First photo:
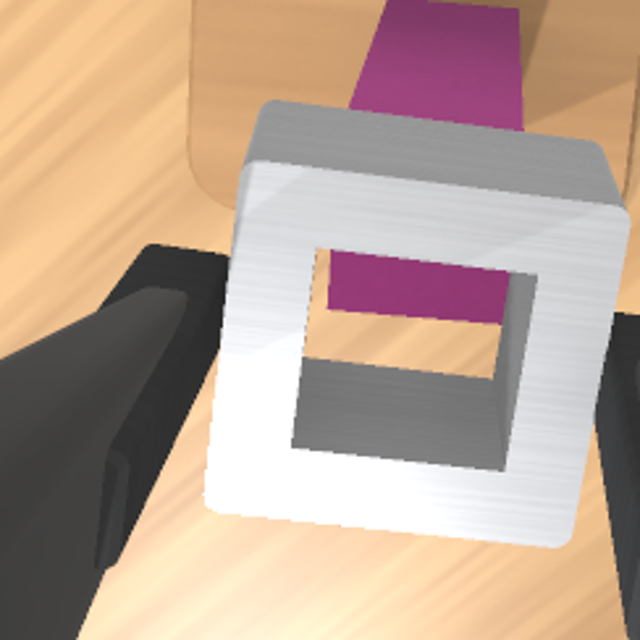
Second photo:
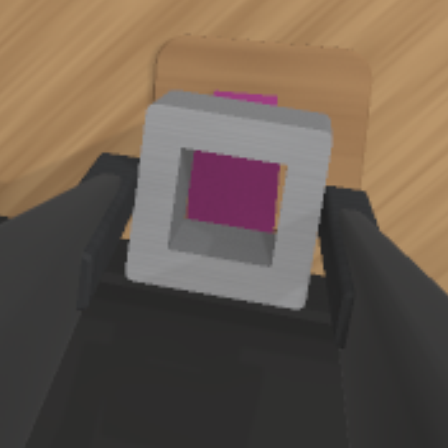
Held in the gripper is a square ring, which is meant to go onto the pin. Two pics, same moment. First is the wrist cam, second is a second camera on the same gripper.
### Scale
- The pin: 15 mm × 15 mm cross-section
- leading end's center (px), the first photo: [411, 279]
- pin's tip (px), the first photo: [424, 232]
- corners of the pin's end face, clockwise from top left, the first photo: [337, 136], [524, 152], [508, 325], [326, 309]
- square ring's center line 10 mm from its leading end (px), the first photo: [412, 332]
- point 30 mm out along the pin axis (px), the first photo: [400, 396]
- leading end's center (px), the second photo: [237, 181]
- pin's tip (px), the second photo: [233, 189]
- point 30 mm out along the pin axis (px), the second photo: [223, 254]
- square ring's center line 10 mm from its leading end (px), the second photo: [230, 198]
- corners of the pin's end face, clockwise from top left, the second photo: [192, 142], [281, 150], [273, 235], [186, 227]
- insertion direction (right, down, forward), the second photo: [0.01, -0.16, 0.99]
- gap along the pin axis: 4.1 mm
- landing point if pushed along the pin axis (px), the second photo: [238, 174]
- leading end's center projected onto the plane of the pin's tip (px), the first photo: [414, 261]

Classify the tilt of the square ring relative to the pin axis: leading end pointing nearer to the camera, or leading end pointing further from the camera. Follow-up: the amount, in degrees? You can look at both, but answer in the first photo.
0 deg

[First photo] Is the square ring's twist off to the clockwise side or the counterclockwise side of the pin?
clockwise

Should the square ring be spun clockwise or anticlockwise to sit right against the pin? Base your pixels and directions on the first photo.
anticlockwise

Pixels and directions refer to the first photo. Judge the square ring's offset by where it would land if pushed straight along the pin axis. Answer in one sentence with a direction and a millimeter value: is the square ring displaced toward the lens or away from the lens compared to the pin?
It is displaced 2.6 mm away from the lens.

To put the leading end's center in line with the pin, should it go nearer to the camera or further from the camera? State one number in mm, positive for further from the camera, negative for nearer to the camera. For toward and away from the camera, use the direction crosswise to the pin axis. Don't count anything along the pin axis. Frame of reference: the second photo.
2.6
